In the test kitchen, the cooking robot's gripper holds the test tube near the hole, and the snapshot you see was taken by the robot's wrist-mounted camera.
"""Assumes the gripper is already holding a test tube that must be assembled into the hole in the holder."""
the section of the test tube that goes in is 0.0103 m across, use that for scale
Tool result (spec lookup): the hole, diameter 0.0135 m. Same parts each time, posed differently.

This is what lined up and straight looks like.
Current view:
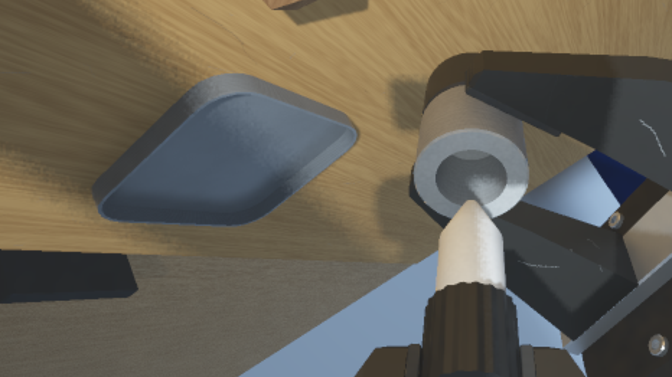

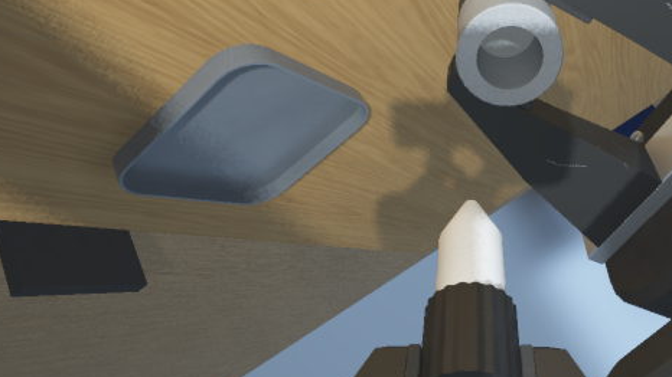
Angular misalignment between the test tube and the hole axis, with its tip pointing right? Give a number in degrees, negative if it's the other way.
0
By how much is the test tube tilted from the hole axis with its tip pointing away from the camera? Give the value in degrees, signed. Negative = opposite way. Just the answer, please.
0
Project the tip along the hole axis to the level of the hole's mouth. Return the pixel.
(471, 120)

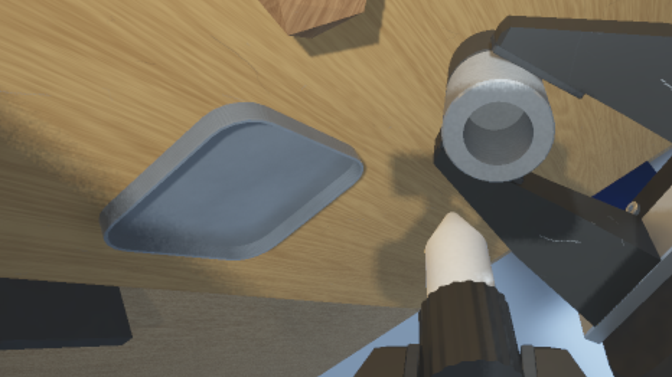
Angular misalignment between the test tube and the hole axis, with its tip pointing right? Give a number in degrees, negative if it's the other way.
-6
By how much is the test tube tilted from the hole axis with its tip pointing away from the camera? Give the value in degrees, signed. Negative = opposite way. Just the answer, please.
0
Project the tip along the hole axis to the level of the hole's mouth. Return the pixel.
(454, 178)

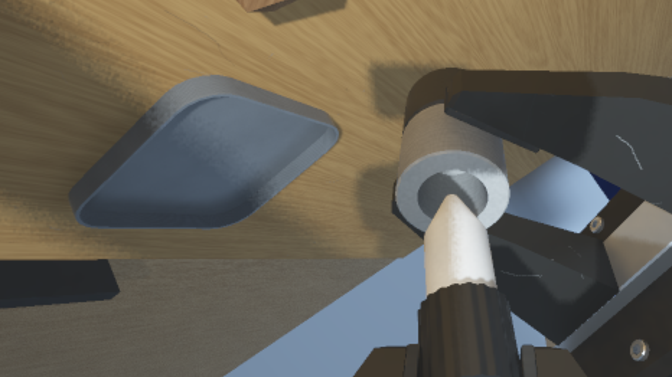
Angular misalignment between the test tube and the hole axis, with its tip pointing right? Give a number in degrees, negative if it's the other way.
-4
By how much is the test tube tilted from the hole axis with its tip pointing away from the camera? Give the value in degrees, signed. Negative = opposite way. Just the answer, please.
-2
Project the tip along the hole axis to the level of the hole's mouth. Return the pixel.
(451, 177)

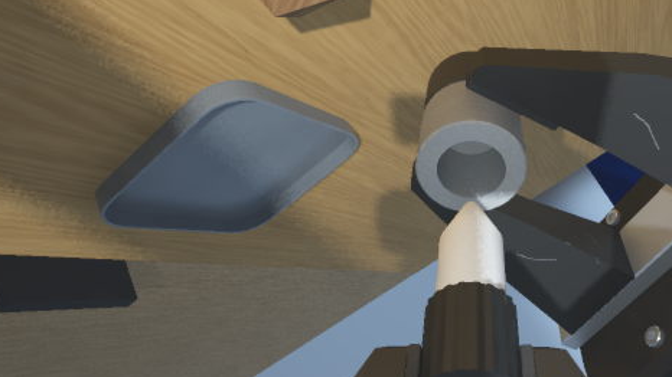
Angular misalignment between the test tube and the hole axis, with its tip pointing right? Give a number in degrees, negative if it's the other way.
0
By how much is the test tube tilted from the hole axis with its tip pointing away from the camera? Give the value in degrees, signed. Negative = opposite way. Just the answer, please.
0
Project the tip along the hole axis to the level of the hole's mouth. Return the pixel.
(471, 170)

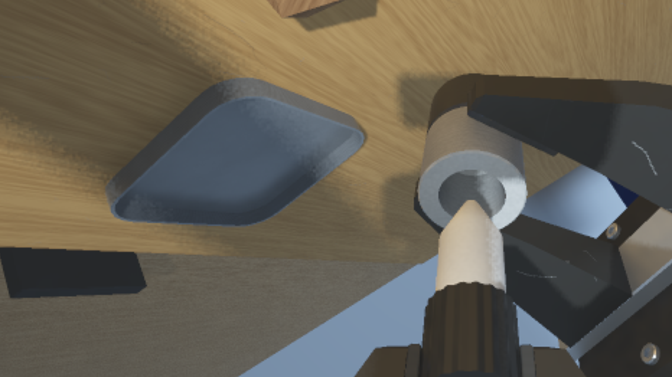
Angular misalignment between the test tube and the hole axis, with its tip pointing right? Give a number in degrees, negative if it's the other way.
-1
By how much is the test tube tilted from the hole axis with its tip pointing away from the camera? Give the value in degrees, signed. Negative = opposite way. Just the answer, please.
0
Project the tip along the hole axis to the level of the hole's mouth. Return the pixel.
(472, 171)

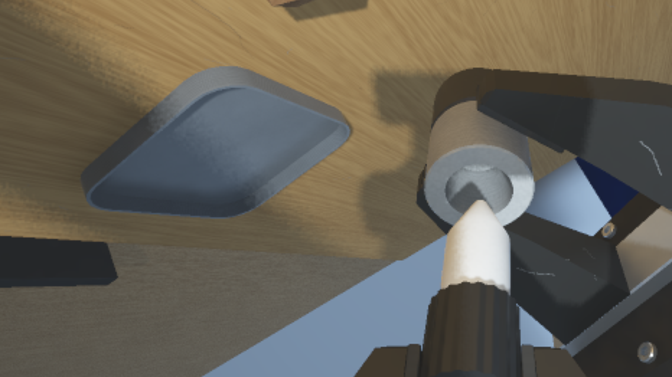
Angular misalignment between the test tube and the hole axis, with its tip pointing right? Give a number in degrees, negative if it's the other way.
3
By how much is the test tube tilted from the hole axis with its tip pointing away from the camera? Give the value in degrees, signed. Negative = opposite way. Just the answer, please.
0
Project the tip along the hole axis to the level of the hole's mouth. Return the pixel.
(479, 171)
